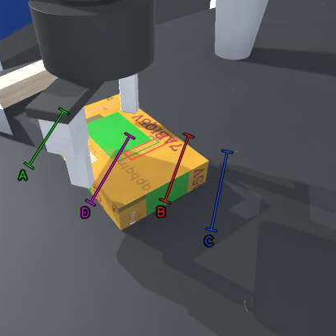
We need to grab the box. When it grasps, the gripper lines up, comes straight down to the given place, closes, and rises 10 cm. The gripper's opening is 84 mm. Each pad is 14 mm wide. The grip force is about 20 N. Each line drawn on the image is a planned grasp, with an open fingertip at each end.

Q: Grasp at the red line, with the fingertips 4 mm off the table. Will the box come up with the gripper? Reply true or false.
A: false
